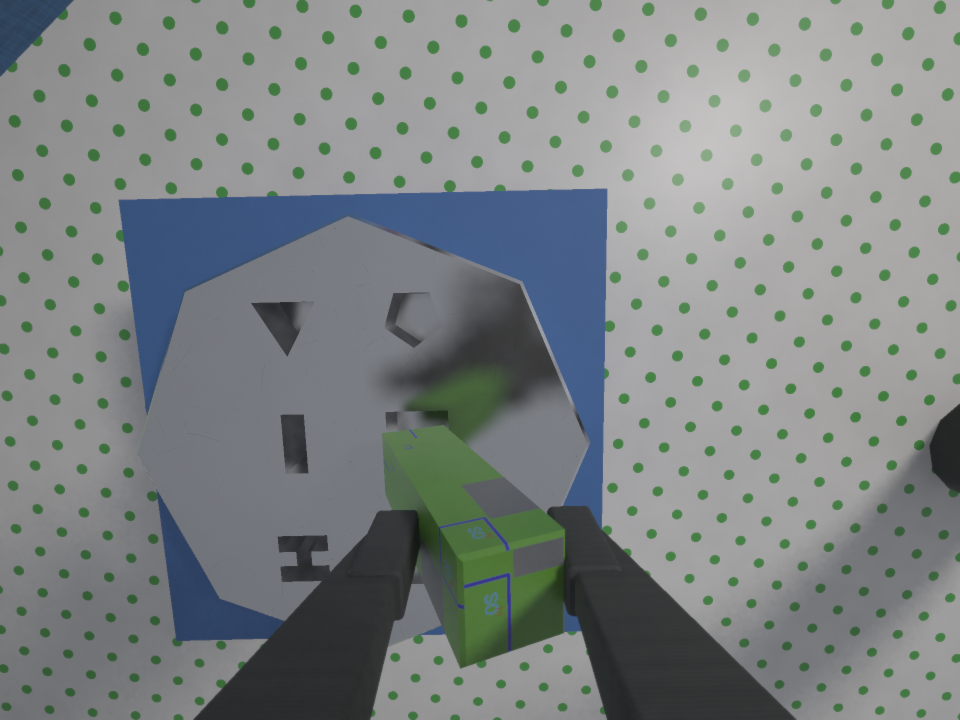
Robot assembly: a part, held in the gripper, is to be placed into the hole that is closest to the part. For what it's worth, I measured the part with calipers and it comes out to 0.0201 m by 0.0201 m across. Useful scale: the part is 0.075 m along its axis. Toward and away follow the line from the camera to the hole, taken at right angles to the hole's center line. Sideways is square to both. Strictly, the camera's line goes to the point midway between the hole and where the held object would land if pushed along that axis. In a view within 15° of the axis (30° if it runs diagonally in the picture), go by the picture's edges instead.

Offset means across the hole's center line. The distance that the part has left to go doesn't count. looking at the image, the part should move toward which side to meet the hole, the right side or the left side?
the left side
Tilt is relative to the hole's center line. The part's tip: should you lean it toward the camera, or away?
toward
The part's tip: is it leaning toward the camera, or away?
away
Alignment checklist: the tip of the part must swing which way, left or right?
right
